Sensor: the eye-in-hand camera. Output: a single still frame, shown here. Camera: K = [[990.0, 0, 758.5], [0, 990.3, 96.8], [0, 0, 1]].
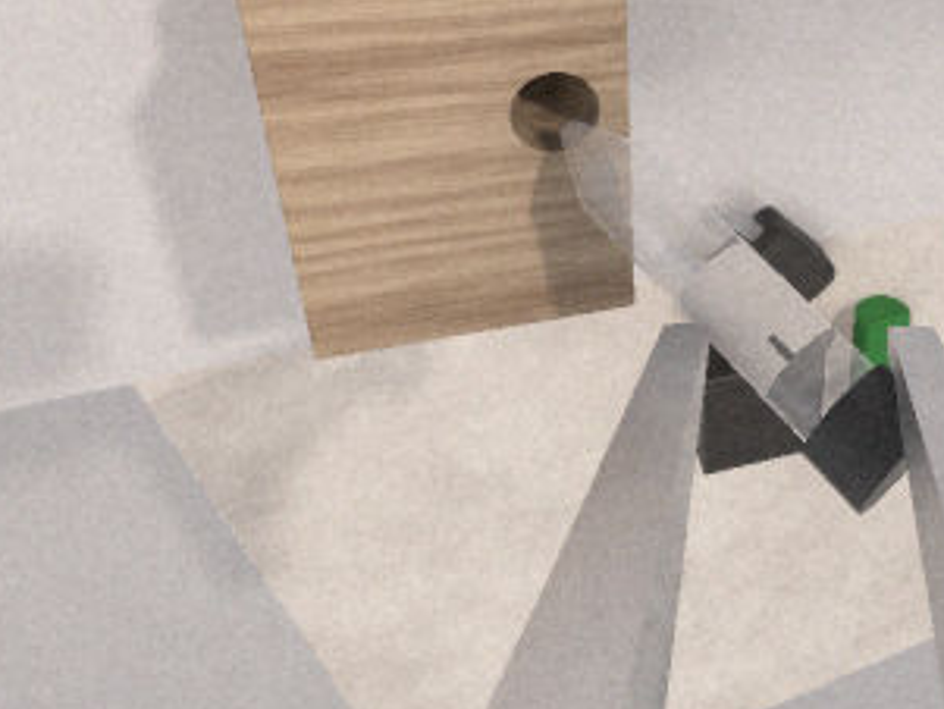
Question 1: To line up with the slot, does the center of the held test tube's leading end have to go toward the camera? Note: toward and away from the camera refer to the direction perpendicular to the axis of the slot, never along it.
yes
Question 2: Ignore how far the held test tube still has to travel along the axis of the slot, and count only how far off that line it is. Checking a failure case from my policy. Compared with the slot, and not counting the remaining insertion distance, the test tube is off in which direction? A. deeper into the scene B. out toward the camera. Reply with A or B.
A
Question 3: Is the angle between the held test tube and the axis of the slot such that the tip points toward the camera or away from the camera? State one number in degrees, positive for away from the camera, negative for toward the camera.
-26
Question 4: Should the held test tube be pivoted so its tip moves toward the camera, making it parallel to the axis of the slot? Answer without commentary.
no
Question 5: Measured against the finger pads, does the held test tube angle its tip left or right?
left
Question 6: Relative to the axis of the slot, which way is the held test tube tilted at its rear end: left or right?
right
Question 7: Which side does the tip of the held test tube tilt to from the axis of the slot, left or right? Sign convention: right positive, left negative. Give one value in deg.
-23
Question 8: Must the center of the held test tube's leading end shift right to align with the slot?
no
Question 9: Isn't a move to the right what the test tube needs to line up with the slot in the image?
No
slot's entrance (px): [555, 112]
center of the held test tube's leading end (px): [568, 128]
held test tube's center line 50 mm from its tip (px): [755, 318]
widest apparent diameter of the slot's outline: 91 px
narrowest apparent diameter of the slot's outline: 78 px
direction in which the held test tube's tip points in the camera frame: [-0.68, -0.60, 0.42]
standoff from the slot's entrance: 2 mm
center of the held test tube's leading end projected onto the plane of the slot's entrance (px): [566, 122]
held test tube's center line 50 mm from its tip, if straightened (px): [619, 295]
